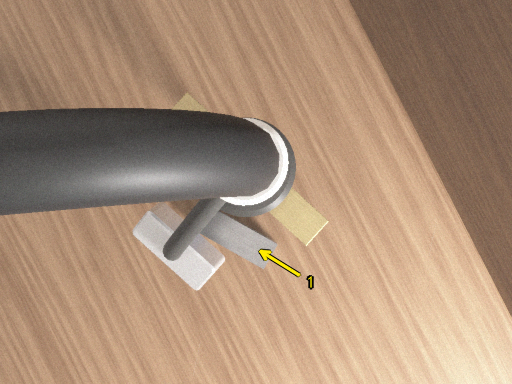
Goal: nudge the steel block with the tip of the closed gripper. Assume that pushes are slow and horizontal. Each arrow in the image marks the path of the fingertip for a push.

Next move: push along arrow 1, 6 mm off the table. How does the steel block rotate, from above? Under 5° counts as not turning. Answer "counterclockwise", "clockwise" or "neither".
neither
